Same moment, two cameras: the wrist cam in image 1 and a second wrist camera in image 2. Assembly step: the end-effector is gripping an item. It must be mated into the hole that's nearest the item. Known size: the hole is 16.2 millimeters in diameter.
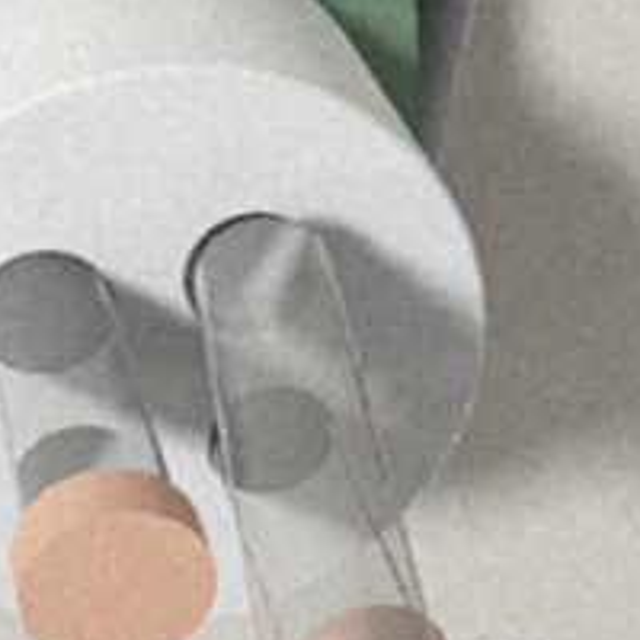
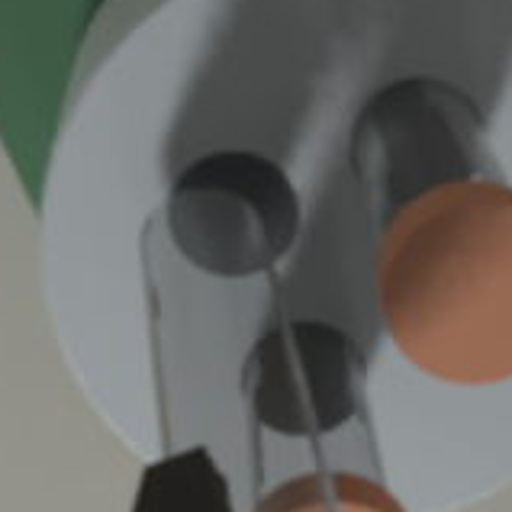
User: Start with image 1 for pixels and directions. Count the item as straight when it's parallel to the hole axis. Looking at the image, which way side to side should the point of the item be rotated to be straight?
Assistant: Left

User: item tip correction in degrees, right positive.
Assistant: -7

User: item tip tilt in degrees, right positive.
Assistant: 7

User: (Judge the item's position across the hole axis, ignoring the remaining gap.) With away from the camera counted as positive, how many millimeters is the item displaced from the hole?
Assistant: -3.9 mm

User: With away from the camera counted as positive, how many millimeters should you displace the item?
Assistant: 3.9 mm
